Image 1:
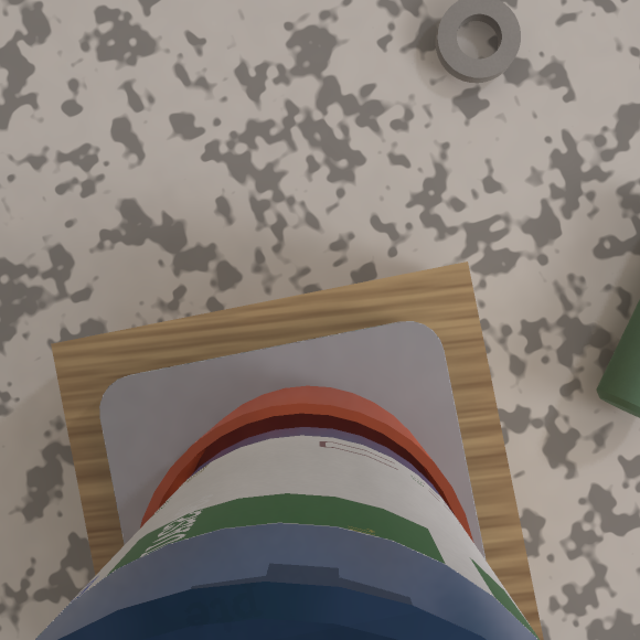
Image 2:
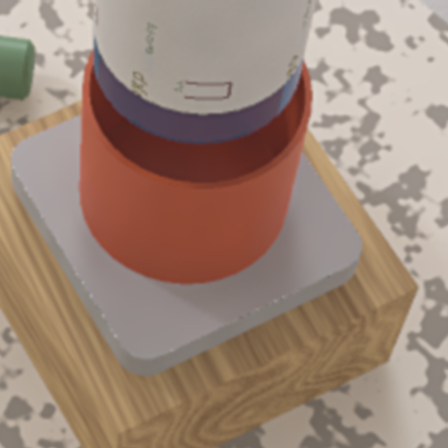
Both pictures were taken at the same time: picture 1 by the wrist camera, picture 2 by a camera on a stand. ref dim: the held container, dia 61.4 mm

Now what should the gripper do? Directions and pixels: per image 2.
It's lined up and straight, so guide it straight in.
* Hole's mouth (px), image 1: x=304, y=575
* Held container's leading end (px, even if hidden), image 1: x=307, y=589
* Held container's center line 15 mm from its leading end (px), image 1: x=305, y=614
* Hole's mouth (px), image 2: x=197, y=90
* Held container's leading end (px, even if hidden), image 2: x=196, y=59
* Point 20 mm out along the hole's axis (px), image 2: x=203, y=48
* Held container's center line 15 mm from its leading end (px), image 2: x=200, y=26
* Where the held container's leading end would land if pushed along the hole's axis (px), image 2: x=192, y=88
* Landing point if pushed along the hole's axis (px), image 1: x=309, y=569
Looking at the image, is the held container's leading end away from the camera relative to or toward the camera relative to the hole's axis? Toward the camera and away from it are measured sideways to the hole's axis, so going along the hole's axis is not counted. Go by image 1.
Toward
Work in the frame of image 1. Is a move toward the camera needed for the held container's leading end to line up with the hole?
No
